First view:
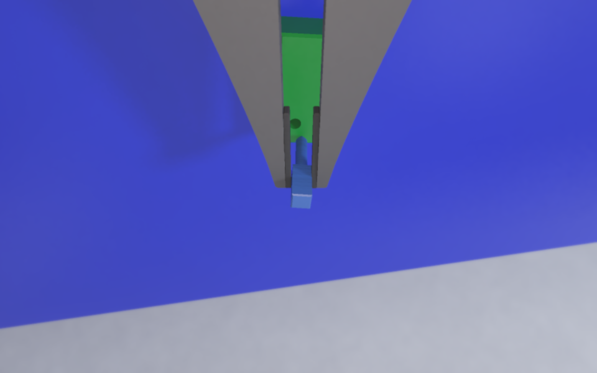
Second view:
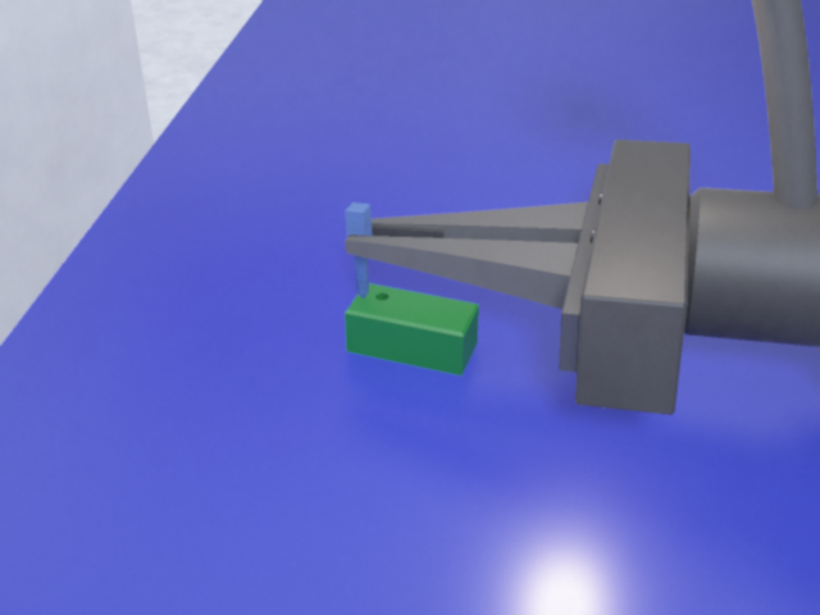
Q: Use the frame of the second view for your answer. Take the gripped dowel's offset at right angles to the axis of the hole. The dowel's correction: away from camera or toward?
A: Away from the camera.
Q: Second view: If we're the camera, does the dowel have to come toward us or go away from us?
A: away from us
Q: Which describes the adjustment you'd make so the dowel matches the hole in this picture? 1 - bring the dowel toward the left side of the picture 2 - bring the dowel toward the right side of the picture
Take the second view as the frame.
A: 2
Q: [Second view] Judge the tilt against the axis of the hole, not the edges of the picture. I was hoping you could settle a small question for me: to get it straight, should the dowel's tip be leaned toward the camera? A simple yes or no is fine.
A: No
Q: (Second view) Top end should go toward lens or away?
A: toward
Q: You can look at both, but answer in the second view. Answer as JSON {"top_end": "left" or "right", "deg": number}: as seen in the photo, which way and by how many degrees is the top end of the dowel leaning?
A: {"top_end": "left", "deg": 2}
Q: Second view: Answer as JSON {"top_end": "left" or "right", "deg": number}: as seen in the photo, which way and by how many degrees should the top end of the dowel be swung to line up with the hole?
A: {"top_end": "right", "deg": 2}
